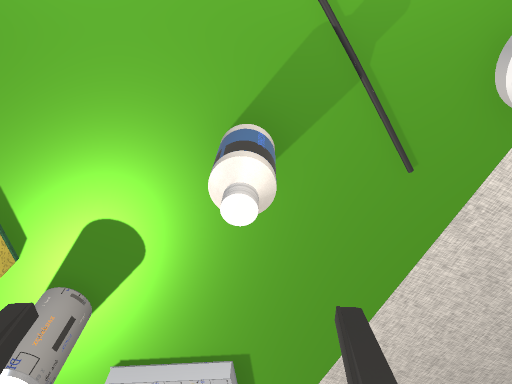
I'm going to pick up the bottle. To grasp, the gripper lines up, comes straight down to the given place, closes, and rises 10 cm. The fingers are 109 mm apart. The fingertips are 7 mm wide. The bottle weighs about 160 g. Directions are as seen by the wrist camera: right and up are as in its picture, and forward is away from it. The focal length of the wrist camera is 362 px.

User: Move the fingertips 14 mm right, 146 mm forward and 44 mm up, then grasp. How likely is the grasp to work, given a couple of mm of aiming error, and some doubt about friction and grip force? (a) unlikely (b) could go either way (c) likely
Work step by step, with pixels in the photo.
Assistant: Open fingertips: [170, 190] and [312, 191]
Their height above the table: 99 mm
Way in: clear.
The fingers overlap it by 18 mm from their tips.
Width at the pads: 26 mm
Once gripped, the pads press on it about 15° from head-on.
Weight: about 160 g
Center of mass: [244, 170], 6 mm horizontally from the middle of where it's gripped
The pads can hold that.
Answer: c
